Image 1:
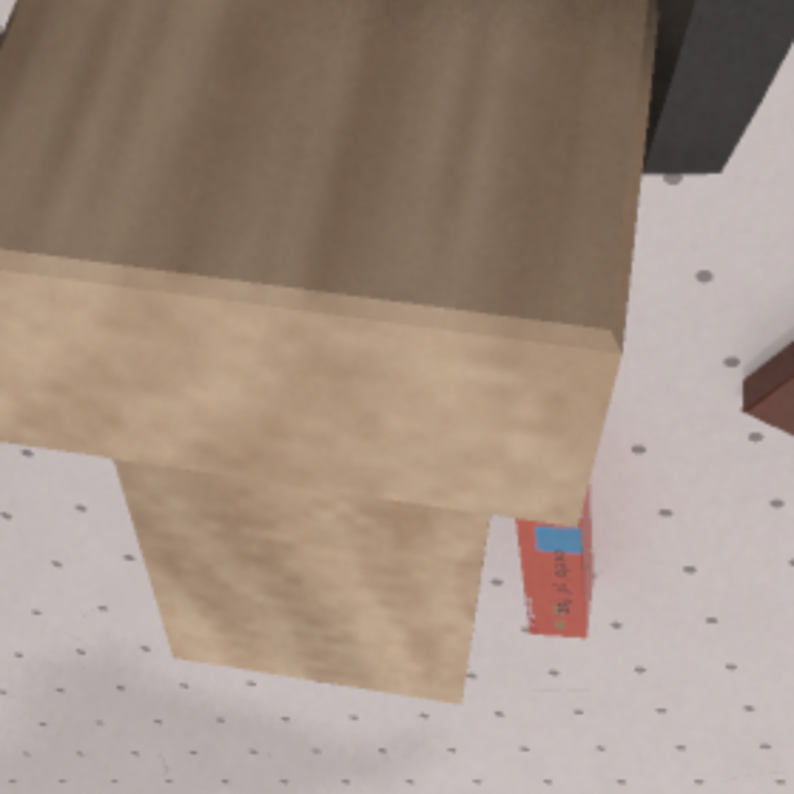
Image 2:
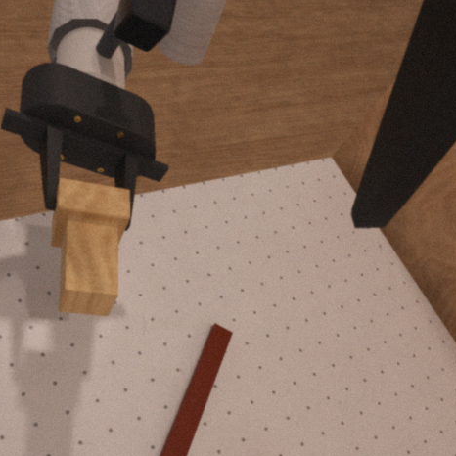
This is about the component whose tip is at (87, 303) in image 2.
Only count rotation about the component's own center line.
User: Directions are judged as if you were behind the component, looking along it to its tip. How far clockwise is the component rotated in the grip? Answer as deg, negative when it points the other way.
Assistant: 11

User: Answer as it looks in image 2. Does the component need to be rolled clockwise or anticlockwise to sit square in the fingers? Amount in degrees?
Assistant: 11° clockwise

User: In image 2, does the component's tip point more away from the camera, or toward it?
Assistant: Toward

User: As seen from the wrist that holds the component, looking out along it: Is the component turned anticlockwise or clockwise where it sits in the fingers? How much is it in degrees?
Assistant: 11° clockwise
